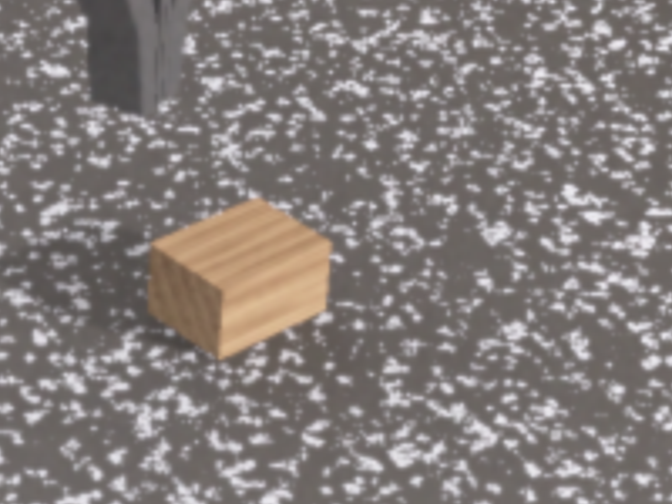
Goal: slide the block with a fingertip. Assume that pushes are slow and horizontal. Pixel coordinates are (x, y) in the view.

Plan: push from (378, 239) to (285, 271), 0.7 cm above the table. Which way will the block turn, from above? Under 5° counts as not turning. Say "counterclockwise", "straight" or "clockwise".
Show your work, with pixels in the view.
In the view, it goes mostly left.
The center of mass is at (238, 276). Projected to the push's height, it's at (238, 286).
The push's line passes through the center of mass.
Pushing left, through the center of mass, slides it with almost no turn.
Answer: straight
